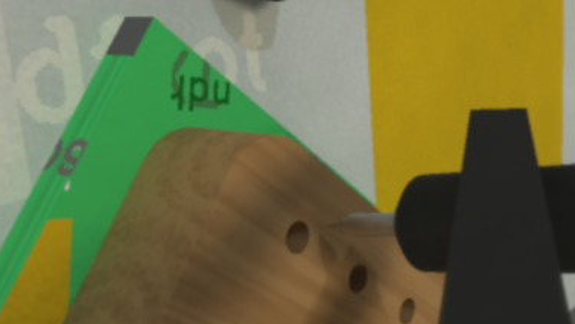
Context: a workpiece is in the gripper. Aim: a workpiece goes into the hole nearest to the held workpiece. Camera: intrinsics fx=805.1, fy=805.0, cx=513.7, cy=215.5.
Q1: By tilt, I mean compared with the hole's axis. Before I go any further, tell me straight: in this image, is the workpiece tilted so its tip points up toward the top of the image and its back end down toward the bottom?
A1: No

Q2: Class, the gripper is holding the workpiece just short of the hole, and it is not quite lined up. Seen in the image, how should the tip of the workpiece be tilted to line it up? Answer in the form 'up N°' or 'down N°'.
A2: up 8°

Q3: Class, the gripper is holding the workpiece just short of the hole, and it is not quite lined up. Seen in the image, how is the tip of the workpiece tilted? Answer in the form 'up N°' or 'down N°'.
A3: down 8°

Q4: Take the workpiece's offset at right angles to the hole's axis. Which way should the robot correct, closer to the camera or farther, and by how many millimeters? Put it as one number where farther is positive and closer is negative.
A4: -3 mm

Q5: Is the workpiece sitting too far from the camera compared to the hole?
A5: Yes

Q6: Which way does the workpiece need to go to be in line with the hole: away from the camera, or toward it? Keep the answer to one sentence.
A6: It needs to go toward the camera.

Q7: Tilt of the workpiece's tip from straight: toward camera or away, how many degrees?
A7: Away, 5°

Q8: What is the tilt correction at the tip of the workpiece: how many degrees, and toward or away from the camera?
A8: 5° toward the camera

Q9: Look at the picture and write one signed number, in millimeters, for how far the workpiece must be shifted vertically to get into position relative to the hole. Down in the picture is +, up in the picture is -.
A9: +2 mm
